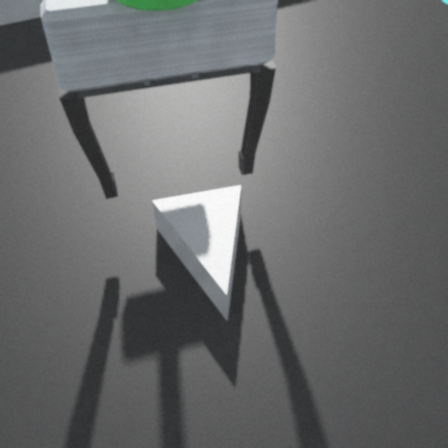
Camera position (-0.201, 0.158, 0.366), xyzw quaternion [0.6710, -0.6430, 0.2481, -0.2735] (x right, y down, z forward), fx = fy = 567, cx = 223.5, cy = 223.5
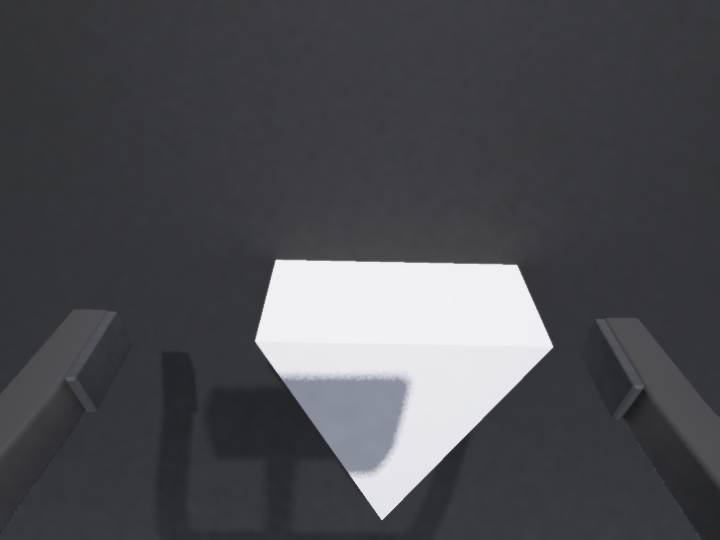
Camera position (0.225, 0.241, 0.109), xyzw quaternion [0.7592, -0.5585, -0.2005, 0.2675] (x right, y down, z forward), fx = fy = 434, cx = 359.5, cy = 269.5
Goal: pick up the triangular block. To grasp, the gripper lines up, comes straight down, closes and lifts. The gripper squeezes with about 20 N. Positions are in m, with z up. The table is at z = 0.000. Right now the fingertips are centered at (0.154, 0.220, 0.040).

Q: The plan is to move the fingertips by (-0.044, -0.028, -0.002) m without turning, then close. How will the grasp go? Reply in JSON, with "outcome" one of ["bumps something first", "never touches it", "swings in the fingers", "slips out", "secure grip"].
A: {"outcome": "never touches it"}

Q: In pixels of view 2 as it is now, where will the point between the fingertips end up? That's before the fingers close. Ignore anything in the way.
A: (401, 438)
